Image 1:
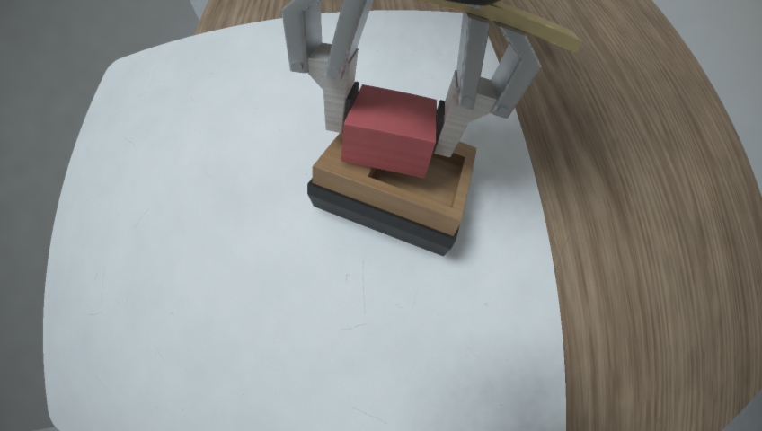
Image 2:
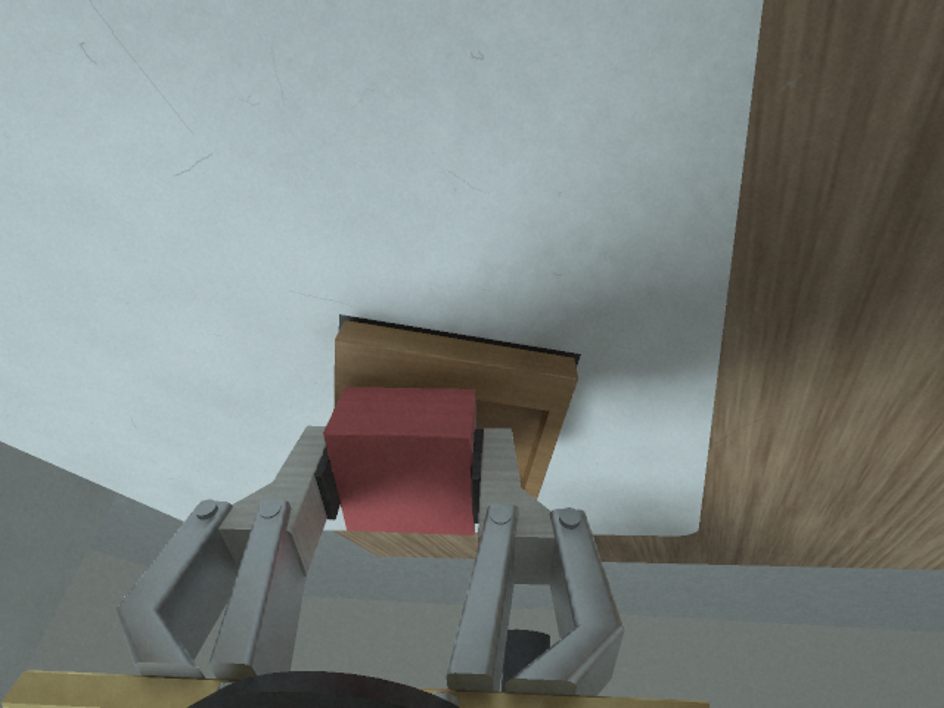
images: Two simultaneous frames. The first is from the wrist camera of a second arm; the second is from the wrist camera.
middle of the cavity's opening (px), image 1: (420,165)
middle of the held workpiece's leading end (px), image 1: (388,145)
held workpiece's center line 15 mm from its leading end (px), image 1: (393,118)
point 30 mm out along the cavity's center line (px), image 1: (438,111)
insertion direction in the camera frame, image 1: [-0.16, 0.63, 0.76]
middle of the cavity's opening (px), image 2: (472,449)
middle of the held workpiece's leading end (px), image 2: (415,437)
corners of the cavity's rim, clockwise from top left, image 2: (417,390), (549,411), (521,500), (405,483)
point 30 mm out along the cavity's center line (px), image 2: (467,530)
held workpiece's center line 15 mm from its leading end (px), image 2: (406,474)
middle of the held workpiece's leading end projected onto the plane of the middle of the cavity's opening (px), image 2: (416,432)
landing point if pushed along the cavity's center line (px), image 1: (387,148)

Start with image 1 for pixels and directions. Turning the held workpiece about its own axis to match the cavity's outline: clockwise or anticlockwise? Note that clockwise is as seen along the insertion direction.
clockwise

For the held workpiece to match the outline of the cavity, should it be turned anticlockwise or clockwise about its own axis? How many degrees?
11° clockwise

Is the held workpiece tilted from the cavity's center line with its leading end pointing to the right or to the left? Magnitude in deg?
1° right

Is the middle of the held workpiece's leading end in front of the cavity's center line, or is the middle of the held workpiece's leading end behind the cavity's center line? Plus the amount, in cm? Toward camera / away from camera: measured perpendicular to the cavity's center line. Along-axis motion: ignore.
0.56 cm behind

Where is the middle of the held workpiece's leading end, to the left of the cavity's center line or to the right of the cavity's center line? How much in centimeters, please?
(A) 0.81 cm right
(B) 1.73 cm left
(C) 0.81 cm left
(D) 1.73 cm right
B

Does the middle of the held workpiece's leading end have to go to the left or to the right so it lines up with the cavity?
right
